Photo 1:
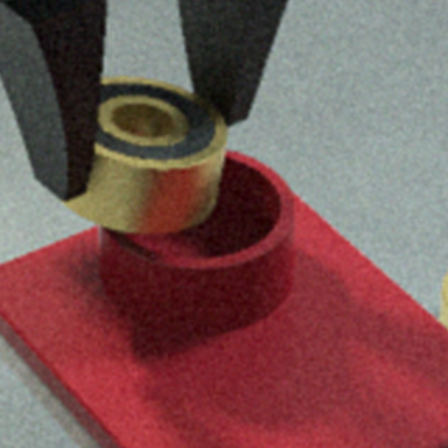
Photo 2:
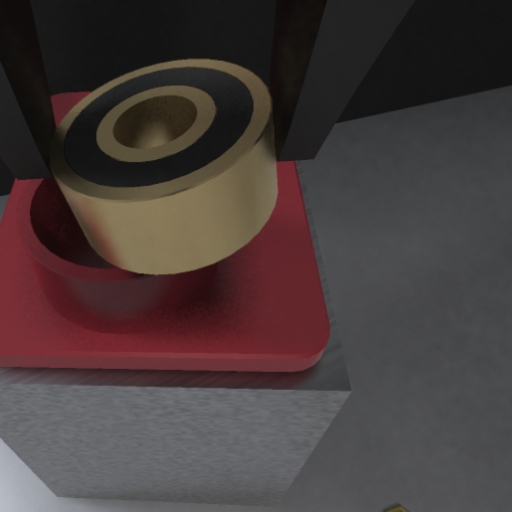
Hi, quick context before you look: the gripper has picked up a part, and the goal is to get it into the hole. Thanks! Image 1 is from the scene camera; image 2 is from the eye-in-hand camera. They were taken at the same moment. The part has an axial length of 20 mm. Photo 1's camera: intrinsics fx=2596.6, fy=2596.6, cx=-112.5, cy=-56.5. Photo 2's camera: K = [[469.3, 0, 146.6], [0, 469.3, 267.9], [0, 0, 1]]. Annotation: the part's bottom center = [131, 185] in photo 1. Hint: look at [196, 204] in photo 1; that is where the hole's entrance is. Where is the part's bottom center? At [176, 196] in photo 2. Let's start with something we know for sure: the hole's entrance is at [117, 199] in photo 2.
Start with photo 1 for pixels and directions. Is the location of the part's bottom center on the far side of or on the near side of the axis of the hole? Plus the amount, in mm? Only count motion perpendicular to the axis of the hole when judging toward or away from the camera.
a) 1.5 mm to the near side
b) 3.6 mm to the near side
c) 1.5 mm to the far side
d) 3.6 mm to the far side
a
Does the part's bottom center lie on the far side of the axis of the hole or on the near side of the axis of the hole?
Near side
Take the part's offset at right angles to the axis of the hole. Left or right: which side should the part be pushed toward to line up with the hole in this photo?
right
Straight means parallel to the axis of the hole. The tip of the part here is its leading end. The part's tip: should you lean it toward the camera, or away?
away
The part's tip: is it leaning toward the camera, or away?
toward
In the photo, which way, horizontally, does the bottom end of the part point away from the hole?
Left
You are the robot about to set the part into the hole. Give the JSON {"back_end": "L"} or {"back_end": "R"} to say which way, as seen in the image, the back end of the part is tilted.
{"back_end": "R"}
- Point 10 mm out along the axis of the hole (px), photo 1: [196, 173]
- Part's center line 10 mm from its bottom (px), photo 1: [137, 152]
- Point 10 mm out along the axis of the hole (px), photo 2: [112, 166]
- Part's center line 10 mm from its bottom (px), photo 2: [165, 160]
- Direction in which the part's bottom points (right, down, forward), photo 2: [0.26, 0.62, 0.74]
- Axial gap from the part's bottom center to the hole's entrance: 7.6 mm
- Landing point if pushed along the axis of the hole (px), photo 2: [177, 220]
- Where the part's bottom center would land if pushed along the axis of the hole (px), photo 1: [132, 208]
